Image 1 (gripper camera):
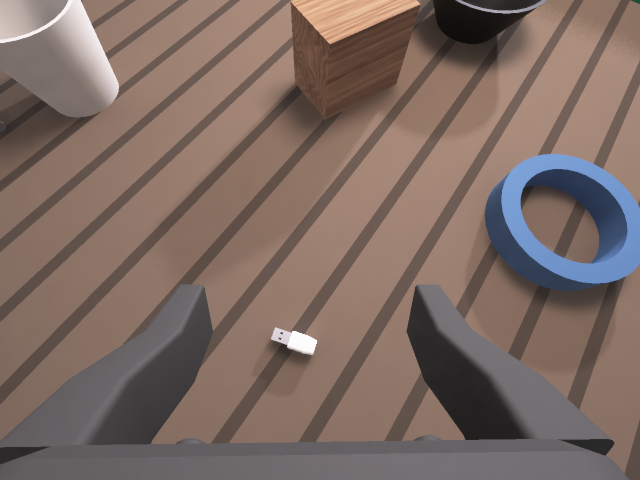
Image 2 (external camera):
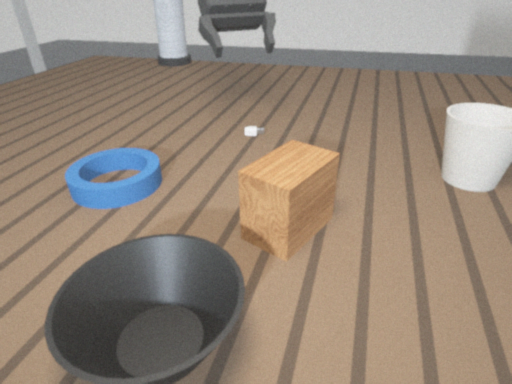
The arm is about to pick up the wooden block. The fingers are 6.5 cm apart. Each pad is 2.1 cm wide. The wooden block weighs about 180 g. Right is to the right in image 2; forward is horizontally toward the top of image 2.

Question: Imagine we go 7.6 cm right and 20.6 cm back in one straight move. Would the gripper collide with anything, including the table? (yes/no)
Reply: no
